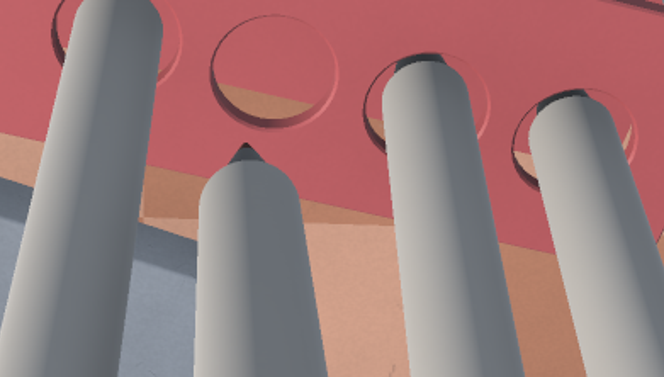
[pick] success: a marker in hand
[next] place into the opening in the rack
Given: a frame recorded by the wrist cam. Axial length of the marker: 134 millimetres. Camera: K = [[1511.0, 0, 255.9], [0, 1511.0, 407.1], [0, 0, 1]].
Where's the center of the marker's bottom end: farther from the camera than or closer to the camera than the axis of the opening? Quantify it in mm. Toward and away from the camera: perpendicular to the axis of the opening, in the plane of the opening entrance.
7.5 mm farther

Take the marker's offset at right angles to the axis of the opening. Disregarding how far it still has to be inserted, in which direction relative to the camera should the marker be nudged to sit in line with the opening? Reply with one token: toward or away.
toward

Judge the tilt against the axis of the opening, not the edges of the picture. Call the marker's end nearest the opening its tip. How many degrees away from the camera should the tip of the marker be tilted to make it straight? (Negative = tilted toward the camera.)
-14°

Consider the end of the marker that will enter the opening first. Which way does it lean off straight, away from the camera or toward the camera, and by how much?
Away from the camera, 14°

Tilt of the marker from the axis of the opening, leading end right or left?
left

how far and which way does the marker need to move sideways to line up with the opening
4.0 mm right

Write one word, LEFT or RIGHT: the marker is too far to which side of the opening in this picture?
LEFT
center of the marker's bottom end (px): (245, 146)
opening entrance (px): (274, 75)
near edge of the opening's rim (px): (275, 17)
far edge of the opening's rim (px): (272, 129)
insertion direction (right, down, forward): [0.01, -0.64, 0.77]
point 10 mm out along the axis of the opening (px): (273, 107)
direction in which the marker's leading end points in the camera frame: [-0.02, -0.43, 0.90]
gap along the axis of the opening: 8.2 mm
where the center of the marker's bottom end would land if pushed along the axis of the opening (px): (246, 119)
